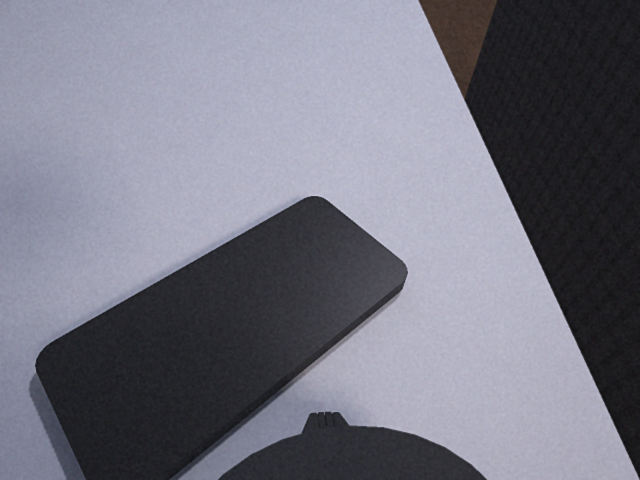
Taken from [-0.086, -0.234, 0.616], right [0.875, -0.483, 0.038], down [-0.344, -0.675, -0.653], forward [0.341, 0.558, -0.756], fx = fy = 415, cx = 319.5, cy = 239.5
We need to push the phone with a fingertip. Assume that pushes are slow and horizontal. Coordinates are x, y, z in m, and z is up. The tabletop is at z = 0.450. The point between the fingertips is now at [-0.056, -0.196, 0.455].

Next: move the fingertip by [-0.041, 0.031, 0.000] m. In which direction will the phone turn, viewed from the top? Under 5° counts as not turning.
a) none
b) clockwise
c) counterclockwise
b

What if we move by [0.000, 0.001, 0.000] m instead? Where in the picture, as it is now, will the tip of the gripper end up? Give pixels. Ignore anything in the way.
[323, 424]

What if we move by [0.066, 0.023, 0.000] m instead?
[426, 307]
